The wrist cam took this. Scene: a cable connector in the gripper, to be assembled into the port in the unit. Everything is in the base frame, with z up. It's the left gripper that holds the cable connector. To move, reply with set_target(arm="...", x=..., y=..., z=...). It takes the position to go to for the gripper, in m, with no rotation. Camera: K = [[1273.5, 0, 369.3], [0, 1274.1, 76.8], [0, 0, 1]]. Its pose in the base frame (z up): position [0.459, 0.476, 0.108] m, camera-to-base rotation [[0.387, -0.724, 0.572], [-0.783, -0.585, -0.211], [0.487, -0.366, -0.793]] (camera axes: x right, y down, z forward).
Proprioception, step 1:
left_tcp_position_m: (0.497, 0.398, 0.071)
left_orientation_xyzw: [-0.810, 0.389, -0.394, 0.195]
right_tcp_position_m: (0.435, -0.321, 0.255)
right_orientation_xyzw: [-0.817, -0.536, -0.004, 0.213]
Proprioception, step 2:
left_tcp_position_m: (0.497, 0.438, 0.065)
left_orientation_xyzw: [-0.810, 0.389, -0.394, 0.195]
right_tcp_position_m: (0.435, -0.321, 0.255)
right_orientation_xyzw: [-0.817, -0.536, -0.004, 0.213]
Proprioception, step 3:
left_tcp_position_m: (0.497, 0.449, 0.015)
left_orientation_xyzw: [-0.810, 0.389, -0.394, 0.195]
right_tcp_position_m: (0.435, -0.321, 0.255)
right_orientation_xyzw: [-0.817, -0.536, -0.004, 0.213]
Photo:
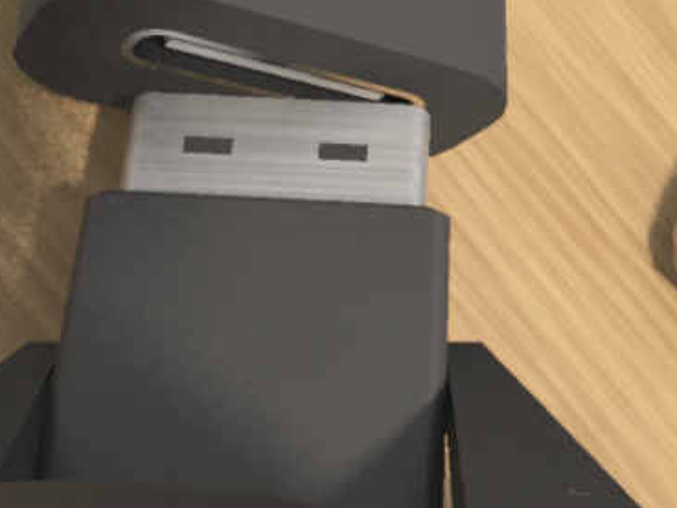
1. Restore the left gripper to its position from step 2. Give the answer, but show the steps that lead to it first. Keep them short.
Now at (0.497, 0.449, 0.015)
Move by (0.000, -0.011, 0.050)
x: 0.497 + 0.000 = 0.497
y: 0.449 - 0.011 = 0.438
z: 0.015 + 0.050 = 0.065
=> set_target(arm="left", x=0.497, y=0.438, z=0.065)

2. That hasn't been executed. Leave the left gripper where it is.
set_target(arm="left", x=0.497, y=0.449, z=0.015)
